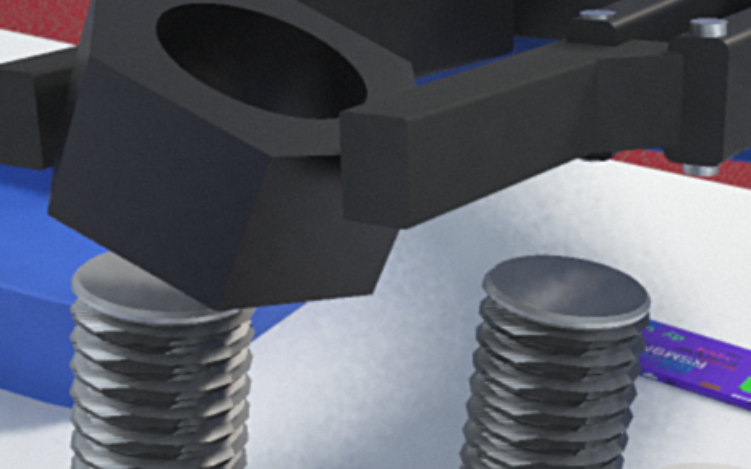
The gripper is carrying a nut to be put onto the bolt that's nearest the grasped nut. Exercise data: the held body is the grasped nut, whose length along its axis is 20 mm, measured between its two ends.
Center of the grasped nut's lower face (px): (213, 207)
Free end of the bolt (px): (164, 277)
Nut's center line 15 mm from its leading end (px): (249, 100)
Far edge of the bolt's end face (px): (166, 246)
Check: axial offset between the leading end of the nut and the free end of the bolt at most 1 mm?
No
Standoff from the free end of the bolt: 13.1 mm
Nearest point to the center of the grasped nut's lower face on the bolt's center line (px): (167, 180)
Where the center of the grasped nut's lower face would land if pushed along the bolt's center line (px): (209, 307)
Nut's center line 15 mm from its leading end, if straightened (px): (218, 85)
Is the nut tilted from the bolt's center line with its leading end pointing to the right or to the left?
Left
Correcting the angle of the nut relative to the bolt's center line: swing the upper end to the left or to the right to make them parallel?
Left
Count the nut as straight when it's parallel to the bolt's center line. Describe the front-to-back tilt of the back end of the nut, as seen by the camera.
Leaning toward the camera
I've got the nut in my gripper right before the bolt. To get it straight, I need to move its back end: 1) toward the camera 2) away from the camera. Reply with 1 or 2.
2
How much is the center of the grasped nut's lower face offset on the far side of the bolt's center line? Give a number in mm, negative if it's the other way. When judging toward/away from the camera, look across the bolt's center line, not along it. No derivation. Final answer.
-8.8
